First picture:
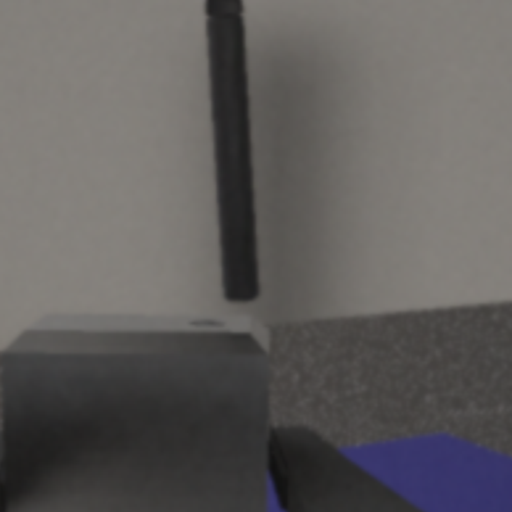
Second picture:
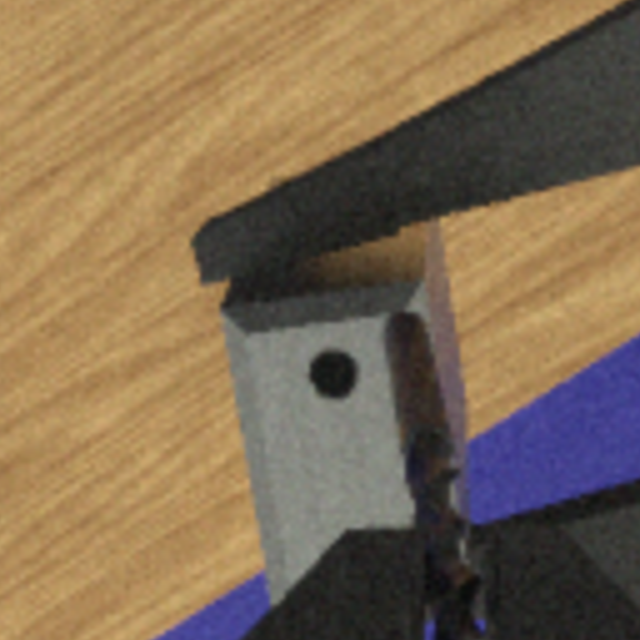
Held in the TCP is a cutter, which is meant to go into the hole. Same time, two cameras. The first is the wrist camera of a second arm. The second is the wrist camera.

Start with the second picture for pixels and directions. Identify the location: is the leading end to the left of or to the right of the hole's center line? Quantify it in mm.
6 mm right

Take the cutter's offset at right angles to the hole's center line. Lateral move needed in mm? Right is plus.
-6 mm

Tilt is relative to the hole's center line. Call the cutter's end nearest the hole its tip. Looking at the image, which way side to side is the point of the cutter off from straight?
Left

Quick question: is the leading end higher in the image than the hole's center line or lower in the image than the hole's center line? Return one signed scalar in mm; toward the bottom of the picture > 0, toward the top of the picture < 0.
-4

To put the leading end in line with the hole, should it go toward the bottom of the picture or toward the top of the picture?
Down

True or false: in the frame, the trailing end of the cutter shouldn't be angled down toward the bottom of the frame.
True
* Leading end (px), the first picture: x=241, y=299
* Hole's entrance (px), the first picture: x=209, y=323
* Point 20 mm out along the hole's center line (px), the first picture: x=210, y=132
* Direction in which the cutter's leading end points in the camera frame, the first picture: [0.07, 0.97, 0.23]
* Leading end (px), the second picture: x=405, y=332
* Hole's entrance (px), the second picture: x=333, y=374
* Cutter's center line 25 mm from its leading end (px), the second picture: x=425, y=437
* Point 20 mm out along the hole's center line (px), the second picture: x=320, y=445
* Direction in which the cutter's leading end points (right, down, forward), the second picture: [-0.13, -0.31, 0.94]
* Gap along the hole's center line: 3 mm
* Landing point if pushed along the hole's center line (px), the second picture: x=405, y=322
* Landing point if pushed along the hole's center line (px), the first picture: x=241, y=332

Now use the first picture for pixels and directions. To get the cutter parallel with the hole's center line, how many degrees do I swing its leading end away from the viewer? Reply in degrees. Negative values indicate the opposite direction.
-4

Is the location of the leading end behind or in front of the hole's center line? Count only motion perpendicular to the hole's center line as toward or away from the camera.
In front
